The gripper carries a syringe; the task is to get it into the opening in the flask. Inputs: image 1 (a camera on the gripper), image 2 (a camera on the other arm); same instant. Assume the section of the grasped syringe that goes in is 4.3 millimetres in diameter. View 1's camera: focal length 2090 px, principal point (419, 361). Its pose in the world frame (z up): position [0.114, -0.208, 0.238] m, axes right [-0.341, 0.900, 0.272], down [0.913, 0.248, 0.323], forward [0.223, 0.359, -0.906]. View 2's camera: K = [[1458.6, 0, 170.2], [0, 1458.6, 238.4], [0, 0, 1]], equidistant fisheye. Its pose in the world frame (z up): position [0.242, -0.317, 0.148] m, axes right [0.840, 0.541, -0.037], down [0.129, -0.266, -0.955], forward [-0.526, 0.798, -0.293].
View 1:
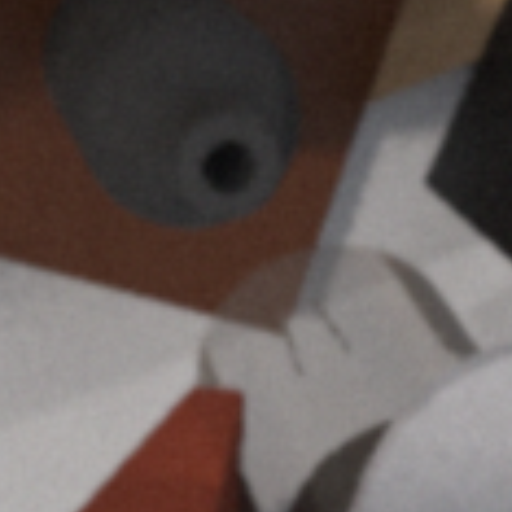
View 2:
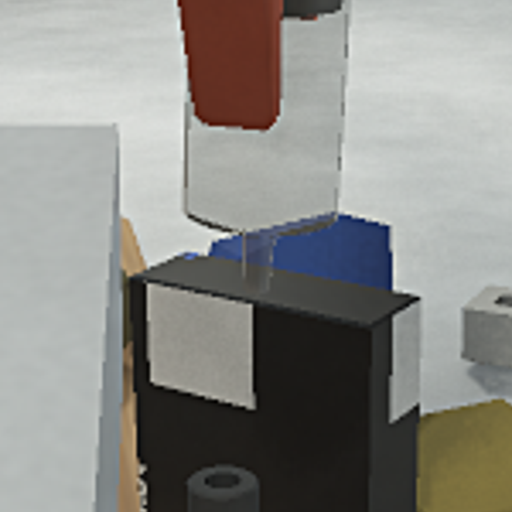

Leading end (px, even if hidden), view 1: (301, 317)
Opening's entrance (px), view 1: (229, 167)
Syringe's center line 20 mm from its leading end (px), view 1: (357, 422)
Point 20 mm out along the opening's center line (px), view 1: (275, 226)
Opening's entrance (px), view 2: (222, 480)
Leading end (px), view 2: (256, 289)
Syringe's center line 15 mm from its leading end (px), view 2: (261, 181)
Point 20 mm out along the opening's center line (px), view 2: (219, 348)
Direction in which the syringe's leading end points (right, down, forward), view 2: [-0.03, 0.94, 0.33]
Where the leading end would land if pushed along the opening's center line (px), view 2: (259, 482)
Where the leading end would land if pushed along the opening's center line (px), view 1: (232, 222)
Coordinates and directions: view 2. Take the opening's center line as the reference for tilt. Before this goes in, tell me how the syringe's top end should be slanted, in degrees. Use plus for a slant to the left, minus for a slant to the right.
+4°
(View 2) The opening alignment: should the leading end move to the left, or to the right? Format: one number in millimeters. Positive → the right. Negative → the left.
-5.1
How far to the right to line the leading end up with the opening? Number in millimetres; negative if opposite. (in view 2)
-5.1
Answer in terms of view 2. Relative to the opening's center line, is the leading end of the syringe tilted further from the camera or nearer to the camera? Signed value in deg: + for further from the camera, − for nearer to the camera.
2
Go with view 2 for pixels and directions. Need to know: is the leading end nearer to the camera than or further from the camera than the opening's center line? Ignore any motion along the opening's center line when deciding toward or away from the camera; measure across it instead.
Nearer
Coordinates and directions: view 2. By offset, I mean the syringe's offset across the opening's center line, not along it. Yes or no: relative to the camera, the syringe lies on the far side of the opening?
No
